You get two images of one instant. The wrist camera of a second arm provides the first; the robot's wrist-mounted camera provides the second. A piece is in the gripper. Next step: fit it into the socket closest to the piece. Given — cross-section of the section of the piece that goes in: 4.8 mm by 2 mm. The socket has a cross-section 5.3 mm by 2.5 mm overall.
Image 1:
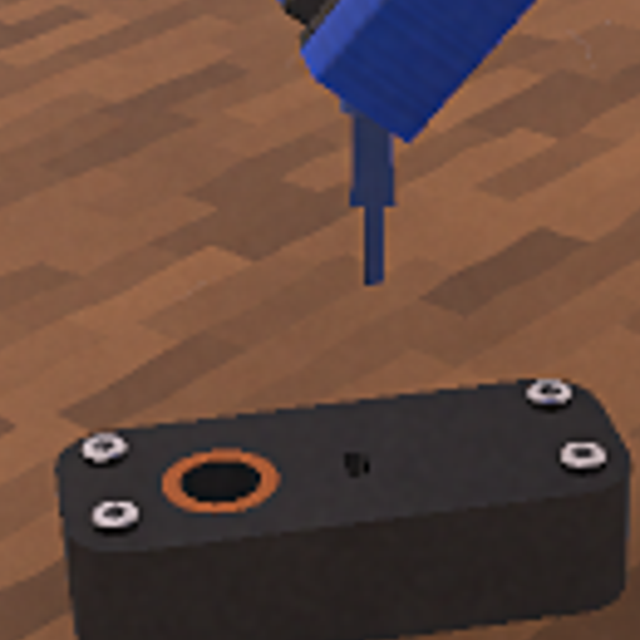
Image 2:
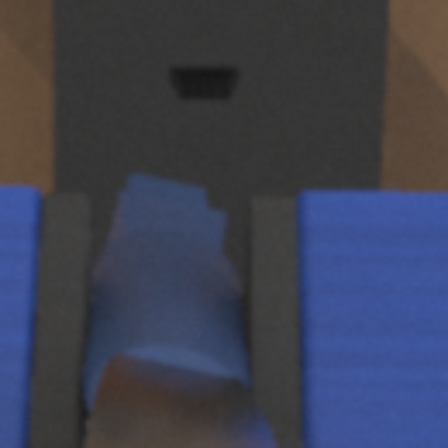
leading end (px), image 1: (375, 275)
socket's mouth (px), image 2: (204, 83)
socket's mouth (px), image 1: (356, 464)
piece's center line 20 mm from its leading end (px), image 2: (166, 294)
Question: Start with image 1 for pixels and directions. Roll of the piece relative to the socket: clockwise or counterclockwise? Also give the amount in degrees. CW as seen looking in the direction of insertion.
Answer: 12° clockwise
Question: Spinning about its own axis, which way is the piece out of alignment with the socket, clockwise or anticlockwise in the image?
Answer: It's out clockwise.
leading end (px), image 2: (164, 194)
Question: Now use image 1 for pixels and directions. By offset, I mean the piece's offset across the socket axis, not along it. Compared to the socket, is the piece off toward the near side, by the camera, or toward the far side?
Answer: Toward the near side, 2.3 mm.
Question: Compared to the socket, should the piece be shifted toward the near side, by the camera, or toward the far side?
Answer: Toward the far side, 2.3 mm.
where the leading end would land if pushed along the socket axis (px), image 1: (381, 475)
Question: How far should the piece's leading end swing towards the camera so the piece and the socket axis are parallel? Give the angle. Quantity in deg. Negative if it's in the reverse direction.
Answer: -1
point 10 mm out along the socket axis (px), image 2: (205, 113)
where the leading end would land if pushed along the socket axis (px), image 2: (166, 111)
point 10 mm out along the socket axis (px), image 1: (353, 383)
